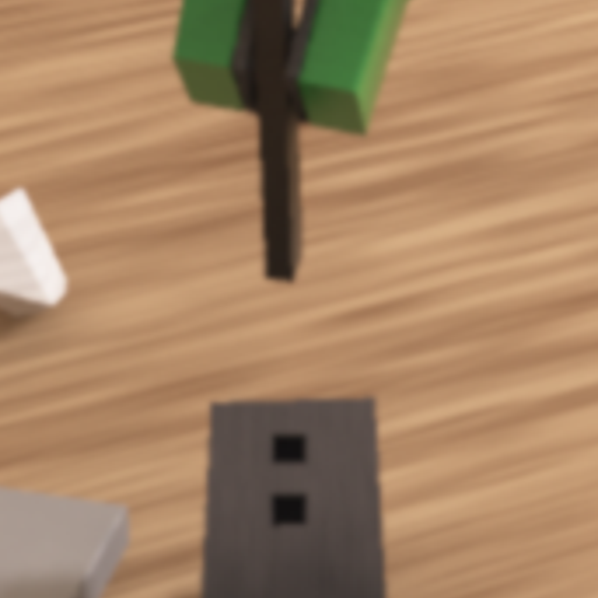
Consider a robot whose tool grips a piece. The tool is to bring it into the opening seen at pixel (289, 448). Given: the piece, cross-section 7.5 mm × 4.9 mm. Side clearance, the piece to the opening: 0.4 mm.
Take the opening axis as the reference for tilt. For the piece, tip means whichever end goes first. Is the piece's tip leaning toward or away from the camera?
It's leaning away from the camera.

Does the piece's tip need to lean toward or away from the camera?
It needs to lean toward the camera.

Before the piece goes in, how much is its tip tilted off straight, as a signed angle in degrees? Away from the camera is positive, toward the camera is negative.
+10°

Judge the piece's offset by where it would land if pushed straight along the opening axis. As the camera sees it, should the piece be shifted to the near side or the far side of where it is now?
the near side

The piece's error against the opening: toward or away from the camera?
Away

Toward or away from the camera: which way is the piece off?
Away from the camera
